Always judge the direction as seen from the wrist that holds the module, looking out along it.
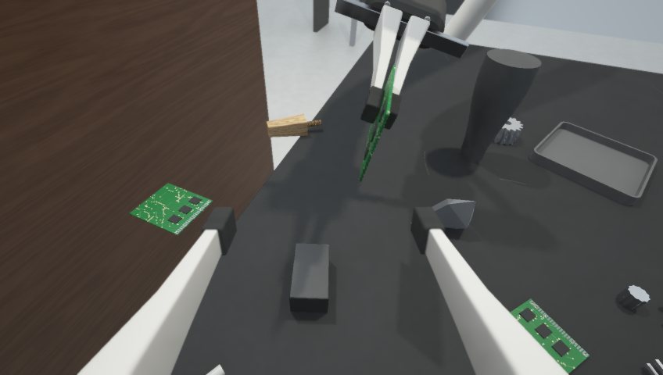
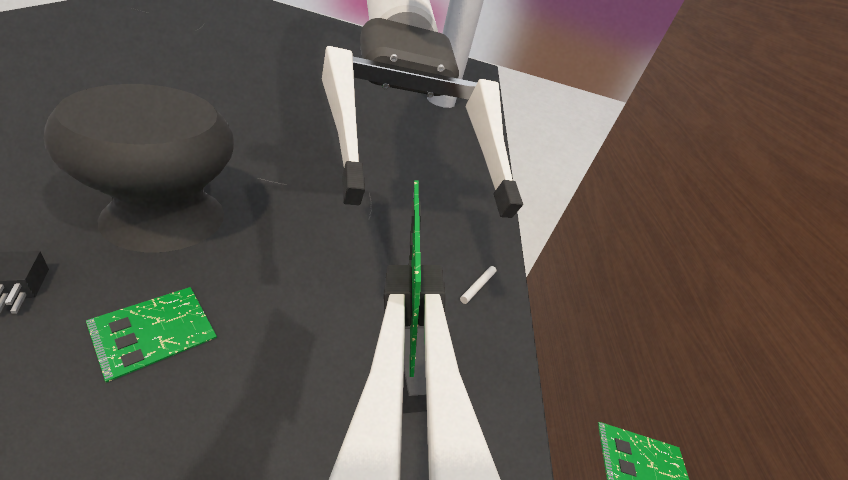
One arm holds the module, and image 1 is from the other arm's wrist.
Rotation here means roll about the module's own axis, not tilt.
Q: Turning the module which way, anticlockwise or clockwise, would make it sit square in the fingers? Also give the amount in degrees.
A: anticlockwise, 2.5 deg
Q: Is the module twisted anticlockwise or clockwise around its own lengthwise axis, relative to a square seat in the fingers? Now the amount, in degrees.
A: clockwise, 2.5 deg
